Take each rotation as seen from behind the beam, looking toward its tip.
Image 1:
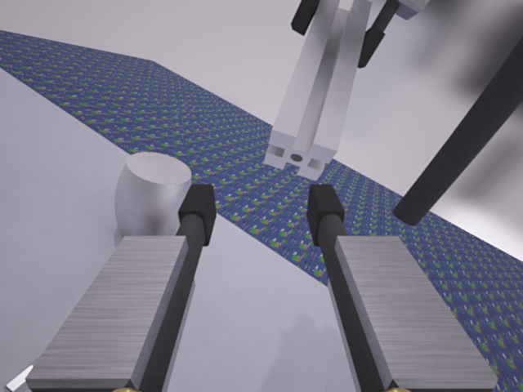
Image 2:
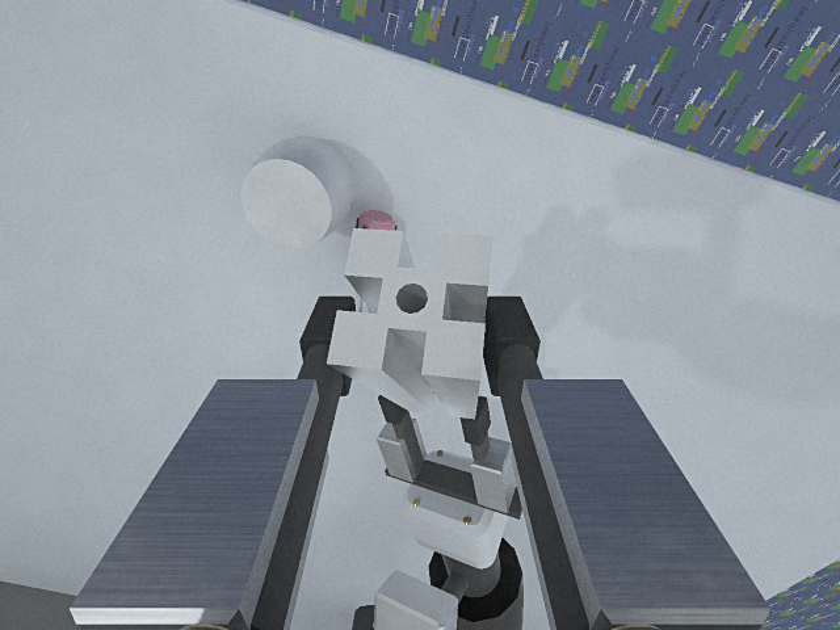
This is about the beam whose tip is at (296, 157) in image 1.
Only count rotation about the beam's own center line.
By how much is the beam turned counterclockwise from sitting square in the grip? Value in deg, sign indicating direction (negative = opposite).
-7.4
